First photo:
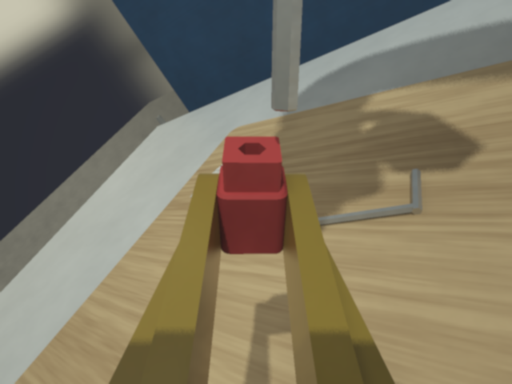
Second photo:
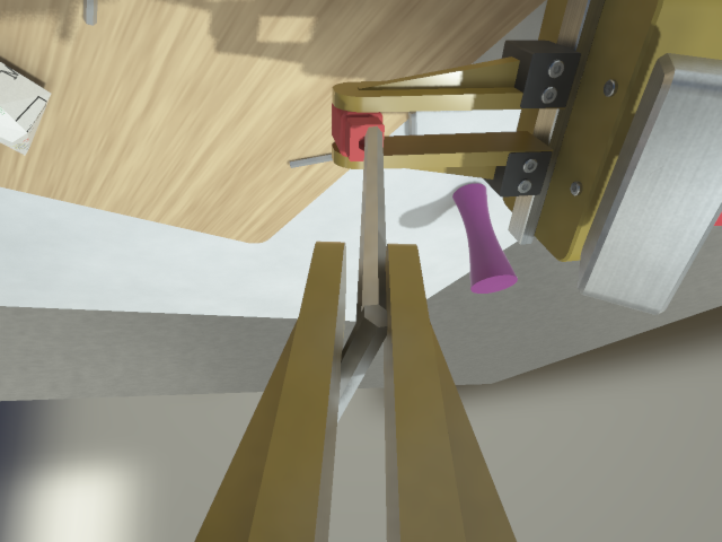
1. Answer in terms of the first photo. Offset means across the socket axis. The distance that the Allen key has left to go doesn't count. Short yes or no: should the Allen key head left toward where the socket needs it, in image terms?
Yes
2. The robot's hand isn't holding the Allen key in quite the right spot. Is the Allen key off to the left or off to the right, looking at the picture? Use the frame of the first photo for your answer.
It's off to the right.
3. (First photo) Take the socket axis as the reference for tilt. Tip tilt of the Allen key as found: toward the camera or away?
As found, the tip is tilted 14° toward the camera.
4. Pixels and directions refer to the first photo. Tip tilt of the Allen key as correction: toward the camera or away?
As correction, the tip should be tilted 14° away from the camera.
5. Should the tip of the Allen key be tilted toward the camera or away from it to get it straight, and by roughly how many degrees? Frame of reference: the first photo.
Away from the camera, 14°
